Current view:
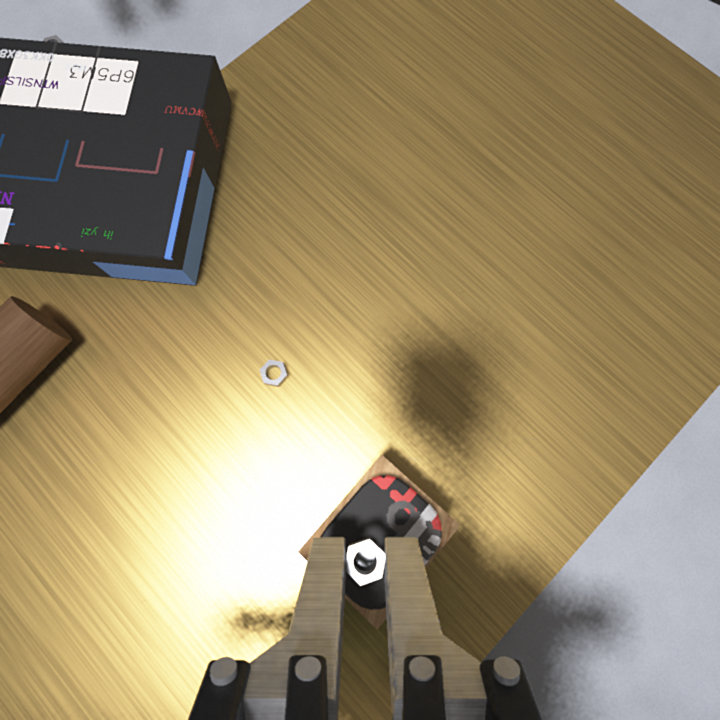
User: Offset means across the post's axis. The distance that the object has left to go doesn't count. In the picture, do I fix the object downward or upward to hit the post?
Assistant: Fix it downward in the picture.
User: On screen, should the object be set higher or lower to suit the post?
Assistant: lower
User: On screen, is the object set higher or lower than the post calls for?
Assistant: higher
